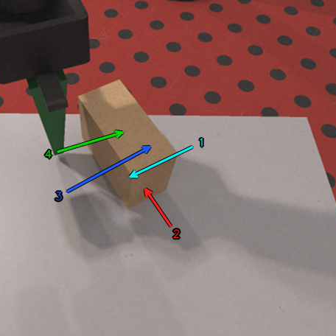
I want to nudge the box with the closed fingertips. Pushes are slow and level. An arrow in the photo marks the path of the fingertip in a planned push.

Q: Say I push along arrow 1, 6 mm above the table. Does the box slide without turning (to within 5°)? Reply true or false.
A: false
